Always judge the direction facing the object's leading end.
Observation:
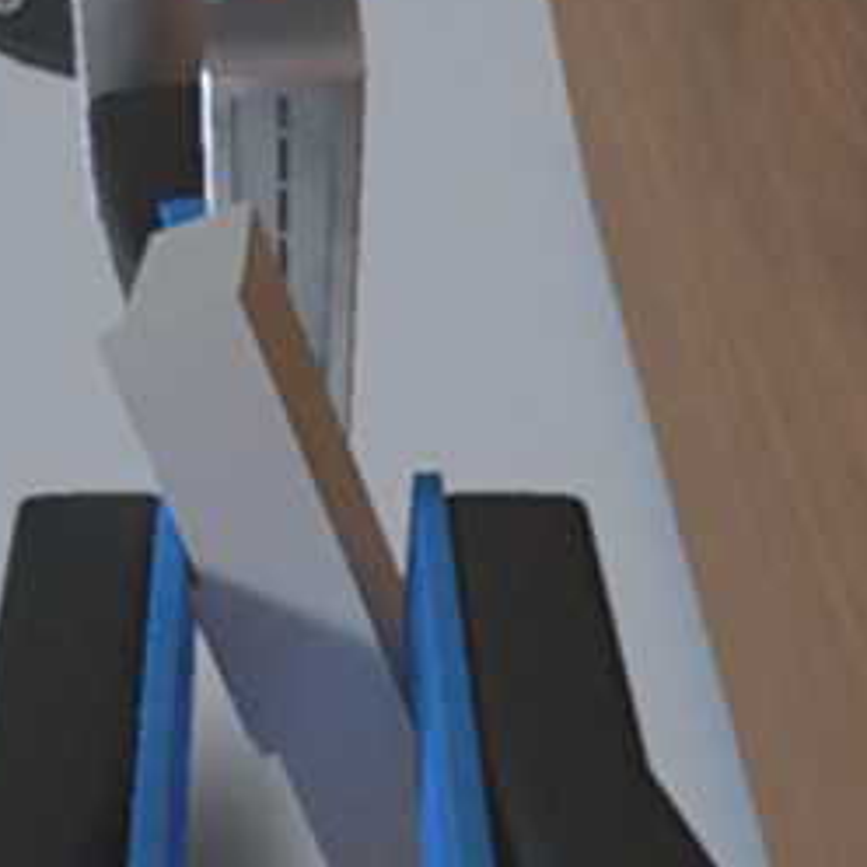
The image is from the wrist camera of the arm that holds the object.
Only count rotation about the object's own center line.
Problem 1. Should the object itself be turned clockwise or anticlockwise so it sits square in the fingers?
Anticlockwise
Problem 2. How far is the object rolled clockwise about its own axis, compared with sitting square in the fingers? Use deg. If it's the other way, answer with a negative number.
21
